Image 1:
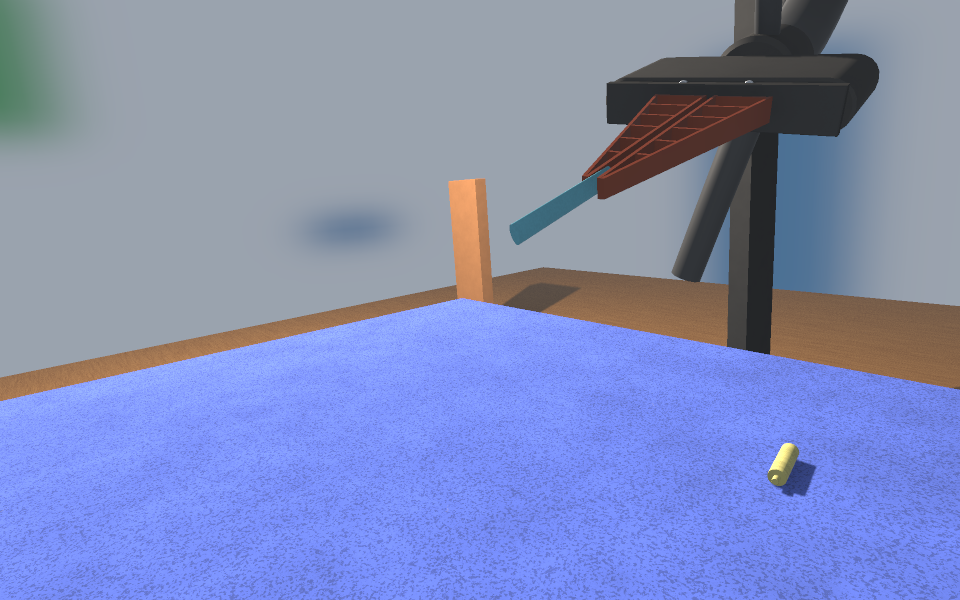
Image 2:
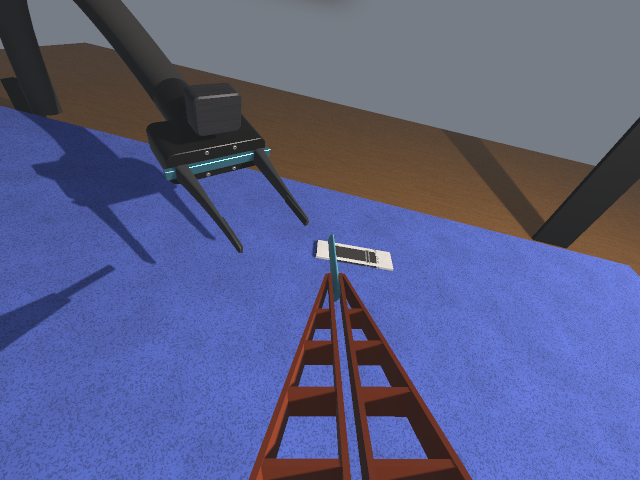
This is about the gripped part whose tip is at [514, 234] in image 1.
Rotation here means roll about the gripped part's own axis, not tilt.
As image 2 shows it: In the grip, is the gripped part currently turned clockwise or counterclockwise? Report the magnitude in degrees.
clockwise, 19 degrees
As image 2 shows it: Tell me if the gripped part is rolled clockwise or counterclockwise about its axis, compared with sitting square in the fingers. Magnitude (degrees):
clockwise, 19 degrees
